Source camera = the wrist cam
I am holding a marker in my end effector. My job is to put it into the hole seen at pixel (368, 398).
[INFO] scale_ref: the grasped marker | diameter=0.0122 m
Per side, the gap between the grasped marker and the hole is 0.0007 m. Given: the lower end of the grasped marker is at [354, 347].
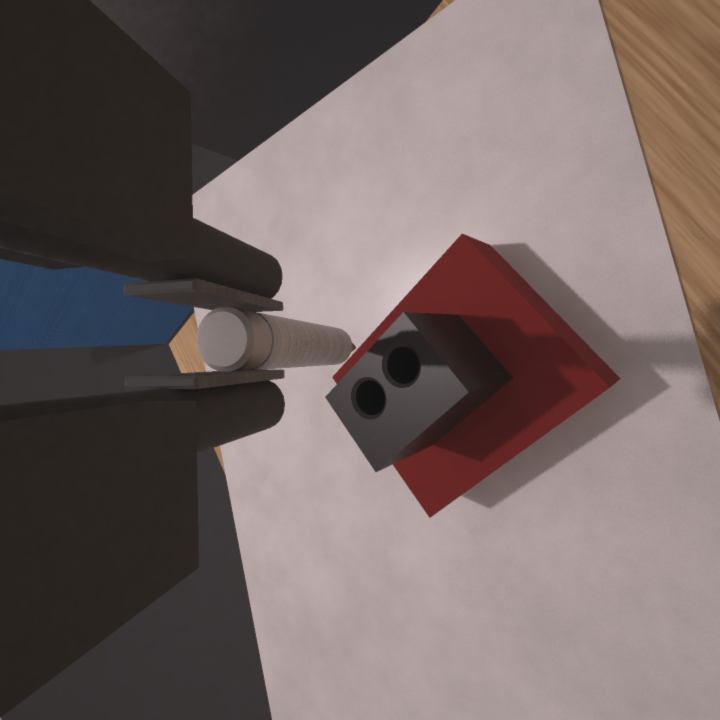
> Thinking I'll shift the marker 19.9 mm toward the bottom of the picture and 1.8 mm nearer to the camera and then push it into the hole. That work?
No. Tilt the marker's rear end 21 degrees further from the camera, pivoting on its leading end. Then make that move, and slide it straight in.
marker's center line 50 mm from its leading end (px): [306, 344]
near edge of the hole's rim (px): [383, 396]
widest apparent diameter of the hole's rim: 36 px
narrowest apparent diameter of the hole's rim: 29 px
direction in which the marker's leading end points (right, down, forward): [0.26, 0.00, 0.97]
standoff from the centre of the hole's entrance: 1.4 mm
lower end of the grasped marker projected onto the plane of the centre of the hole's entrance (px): [356, 347]
